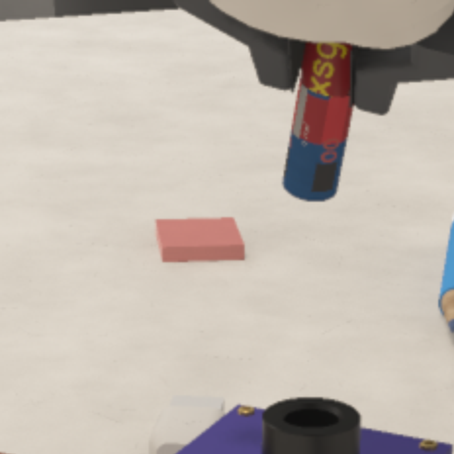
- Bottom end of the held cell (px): (309, 187)
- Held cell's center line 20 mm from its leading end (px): (322, 119)
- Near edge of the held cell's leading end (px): (307, 202)
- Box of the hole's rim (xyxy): [284, 404, 339, 426]
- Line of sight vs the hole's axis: 67°
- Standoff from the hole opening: 62 mm
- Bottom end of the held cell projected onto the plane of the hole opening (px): (305, 410)

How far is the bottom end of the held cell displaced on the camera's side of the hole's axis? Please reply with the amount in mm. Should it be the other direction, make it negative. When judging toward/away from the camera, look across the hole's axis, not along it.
-3

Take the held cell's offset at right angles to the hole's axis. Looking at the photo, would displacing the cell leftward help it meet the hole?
No

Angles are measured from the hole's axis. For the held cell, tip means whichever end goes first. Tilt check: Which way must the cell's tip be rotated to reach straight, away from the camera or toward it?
The tip must be rotated 17° toward the camera.

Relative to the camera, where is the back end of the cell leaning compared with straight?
Toward the camera

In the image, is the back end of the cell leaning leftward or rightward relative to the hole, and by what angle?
Rightward, 8°

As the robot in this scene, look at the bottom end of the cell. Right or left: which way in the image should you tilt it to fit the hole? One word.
right
